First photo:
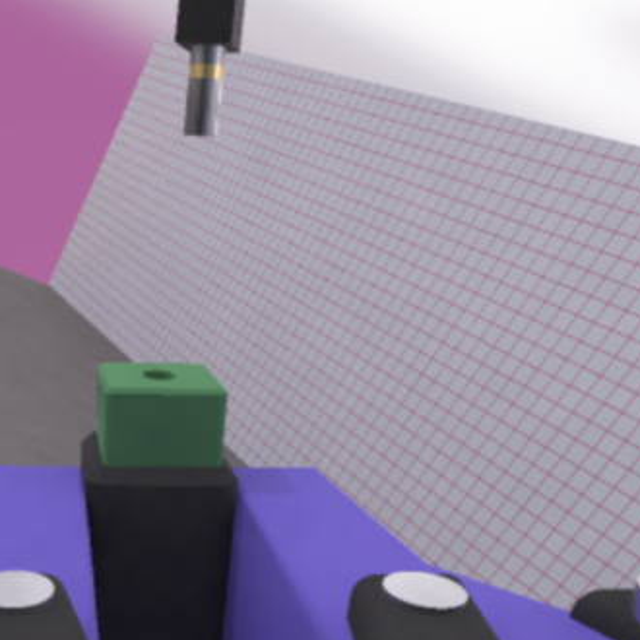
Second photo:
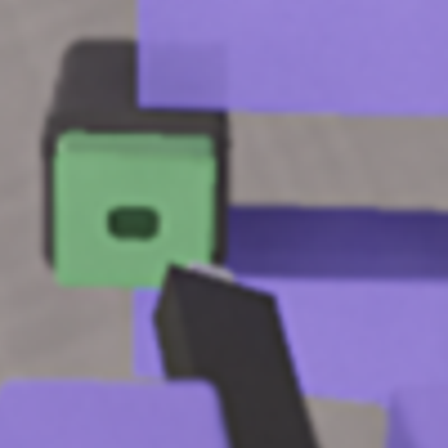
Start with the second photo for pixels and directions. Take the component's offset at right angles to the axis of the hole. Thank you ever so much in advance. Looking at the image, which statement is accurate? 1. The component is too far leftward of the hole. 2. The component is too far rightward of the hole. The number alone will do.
2
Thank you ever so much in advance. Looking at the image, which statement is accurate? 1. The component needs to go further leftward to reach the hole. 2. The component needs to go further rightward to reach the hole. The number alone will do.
1
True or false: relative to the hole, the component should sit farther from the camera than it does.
True
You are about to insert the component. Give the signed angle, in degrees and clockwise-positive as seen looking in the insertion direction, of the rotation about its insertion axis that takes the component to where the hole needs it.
-16°
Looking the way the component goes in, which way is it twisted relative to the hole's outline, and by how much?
Clockwise, 16°
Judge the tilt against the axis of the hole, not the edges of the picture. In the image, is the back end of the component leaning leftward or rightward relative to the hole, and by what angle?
Rightward, 3°
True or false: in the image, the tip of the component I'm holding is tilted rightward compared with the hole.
False
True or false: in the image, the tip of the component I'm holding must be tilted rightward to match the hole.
True
